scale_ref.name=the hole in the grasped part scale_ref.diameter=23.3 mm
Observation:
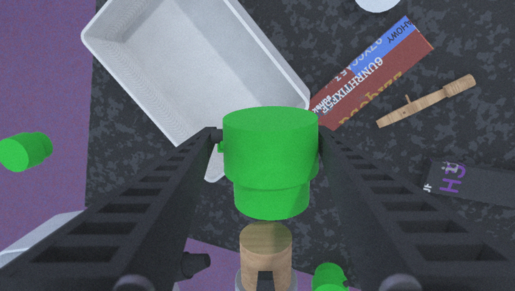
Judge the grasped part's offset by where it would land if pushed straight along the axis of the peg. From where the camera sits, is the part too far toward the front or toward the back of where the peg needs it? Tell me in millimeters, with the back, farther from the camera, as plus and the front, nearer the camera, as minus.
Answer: +9 mm
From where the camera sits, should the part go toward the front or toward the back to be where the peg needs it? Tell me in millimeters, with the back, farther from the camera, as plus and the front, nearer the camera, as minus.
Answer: -9 mm
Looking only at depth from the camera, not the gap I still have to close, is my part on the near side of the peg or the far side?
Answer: It's on the far side.
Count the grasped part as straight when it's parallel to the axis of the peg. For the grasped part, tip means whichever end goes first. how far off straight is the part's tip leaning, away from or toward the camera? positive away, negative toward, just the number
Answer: -2.5°
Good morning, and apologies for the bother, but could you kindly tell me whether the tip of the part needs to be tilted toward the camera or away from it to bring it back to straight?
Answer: Away
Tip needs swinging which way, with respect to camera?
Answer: Away from the camera.
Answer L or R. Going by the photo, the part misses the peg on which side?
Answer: R
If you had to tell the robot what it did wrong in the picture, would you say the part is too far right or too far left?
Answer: I'd say it's too far right.
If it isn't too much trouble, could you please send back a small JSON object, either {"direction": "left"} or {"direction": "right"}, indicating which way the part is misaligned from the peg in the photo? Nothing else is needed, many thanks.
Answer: {"direction": "right"}
